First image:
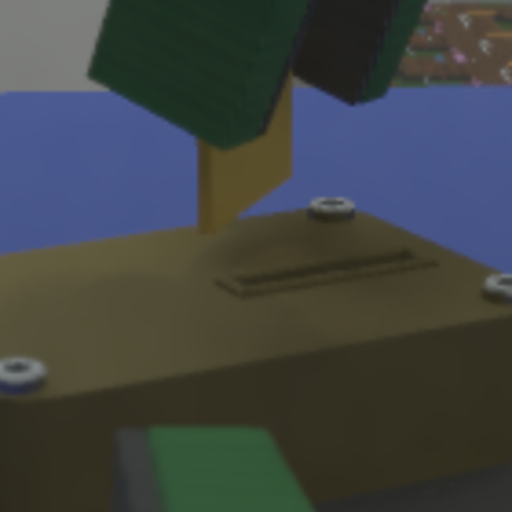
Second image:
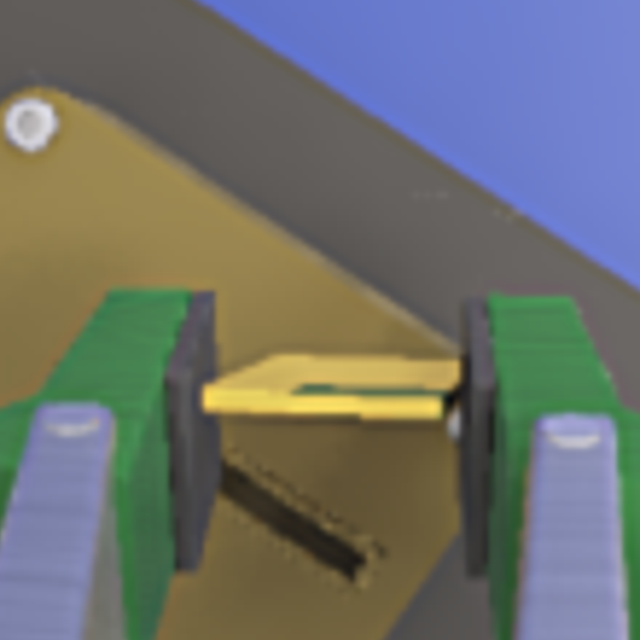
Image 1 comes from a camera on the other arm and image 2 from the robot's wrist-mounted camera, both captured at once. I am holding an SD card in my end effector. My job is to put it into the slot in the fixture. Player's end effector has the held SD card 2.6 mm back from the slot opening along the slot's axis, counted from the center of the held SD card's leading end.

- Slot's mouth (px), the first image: (326, 266)
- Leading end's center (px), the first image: (247, 205)
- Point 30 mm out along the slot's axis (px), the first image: (331, 38)
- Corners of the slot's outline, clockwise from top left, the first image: (231, 277), (402, 249), (419, 256), (246, 285)
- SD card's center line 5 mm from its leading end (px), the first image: (246, 171)
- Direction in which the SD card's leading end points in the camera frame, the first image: [0.07, 0.92, 0.39]
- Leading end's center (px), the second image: (376, 367)
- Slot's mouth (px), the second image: (270, 511)
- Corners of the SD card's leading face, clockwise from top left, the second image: (278, 355), (477, 360), (477, 378), (278, 372)
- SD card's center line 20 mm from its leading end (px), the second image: (343, 388)
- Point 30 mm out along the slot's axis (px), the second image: (228, 563)
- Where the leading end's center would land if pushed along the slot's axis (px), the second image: (378, 365)
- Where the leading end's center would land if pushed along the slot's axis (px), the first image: (247, 223)

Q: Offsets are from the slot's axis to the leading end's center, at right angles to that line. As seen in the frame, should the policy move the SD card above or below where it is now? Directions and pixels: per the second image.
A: Below

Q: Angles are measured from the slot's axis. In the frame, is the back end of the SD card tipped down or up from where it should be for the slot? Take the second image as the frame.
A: down

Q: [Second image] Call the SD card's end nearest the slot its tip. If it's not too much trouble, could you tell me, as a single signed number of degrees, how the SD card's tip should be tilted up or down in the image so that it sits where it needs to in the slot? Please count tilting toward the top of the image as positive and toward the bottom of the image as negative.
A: -1.8°

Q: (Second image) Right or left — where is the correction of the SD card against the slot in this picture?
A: Left

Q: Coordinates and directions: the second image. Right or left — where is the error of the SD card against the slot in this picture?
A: Right

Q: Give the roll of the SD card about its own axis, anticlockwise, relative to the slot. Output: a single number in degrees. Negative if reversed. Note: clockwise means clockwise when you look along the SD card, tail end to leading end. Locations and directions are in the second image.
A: +32.7

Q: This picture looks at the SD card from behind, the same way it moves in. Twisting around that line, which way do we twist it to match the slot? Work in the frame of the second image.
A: Clockwise.

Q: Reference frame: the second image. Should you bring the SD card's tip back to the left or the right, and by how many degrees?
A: The left, 5.9°

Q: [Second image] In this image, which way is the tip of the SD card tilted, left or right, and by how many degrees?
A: Right, 5.9 degrees

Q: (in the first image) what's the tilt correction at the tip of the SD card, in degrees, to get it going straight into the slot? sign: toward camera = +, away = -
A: +6.1°

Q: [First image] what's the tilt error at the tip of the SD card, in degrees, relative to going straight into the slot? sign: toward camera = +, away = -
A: -6.1°
